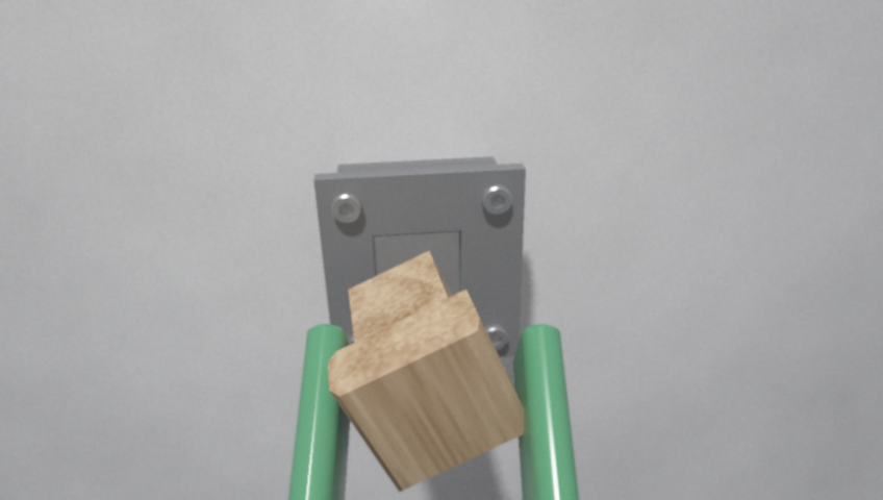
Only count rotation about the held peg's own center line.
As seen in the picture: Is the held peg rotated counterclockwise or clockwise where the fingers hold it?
Counterclockwise
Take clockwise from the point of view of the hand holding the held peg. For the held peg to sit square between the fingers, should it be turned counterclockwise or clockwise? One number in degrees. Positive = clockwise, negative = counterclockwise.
+24
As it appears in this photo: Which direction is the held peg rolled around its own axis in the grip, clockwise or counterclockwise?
Counterclockwise
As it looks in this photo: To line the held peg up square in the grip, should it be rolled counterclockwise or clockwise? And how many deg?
24 deg clockwise
